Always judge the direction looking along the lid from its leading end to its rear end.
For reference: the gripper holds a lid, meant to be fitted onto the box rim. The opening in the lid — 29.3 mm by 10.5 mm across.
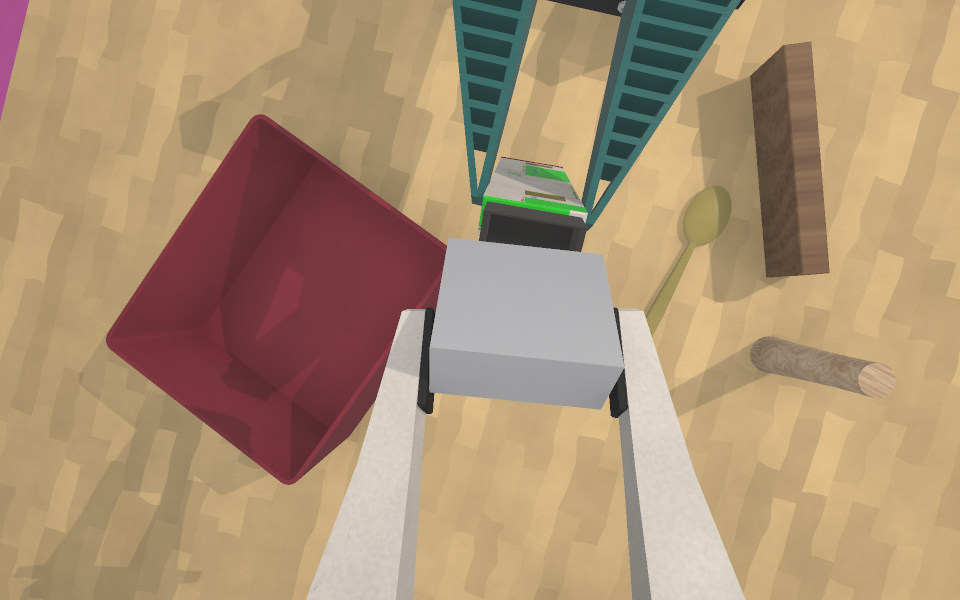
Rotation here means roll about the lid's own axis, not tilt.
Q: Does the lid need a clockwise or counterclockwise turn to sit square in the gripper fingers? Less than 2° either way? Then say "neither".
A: Clockwise

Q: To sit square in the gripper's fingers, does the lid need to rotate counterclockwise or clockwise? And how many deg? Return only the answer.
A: Clockwise, 9°
